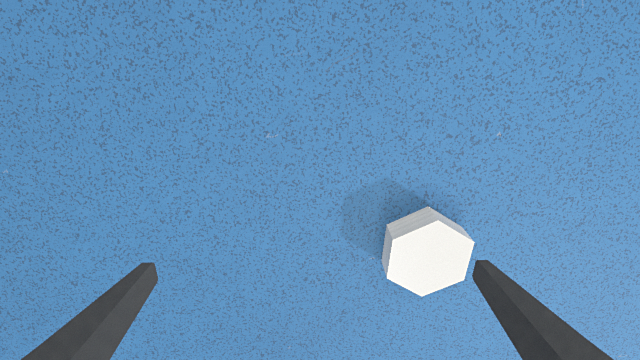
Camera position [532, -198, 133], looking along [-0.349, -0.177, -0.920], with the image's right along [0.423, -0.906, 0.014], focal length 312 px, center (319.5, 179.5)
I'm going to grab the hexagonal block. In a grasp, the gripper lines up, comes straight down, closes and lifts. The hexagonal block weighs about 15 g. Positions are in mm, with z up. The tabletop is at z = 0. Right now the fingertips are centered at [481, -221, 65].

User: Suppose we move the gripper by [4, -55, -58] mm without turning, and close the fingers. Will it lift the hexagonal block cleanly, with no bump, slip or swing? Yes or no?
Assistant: No

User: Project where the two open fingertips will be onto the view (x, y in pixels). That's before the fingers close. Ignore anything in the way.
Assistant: [334, 220] and [517, 219]

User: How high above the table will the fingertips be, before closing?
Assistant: 7 mm
